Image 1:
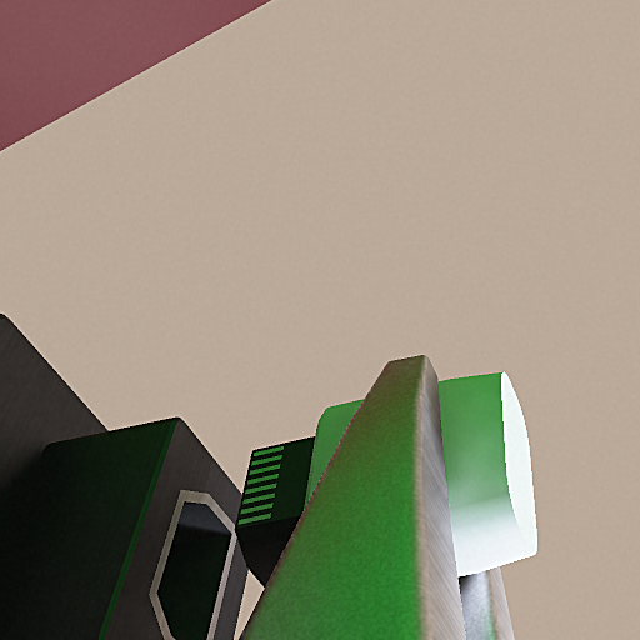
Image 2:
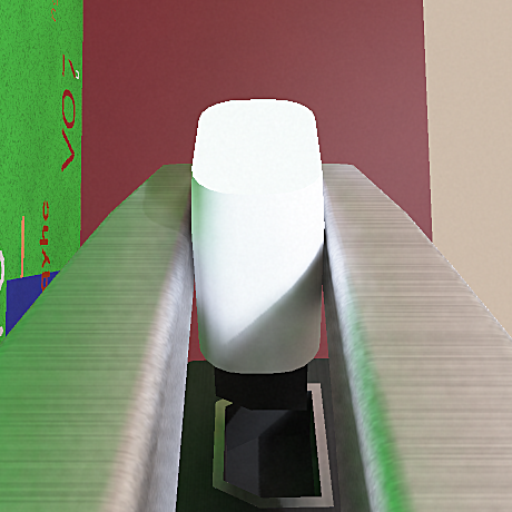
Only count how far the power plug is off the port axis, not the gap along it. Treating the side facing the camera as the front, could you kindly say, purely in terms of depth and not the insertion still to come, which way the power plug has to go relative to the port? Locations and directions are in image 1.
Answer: Toward the front

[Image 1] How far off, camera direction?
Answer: 2 mm too far from the camera.

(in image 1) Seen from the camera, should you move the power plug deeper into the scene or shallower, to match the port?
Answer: Shallower

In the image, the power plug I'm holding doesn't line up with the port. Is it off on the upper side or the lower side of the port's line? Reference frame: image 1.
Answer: upper
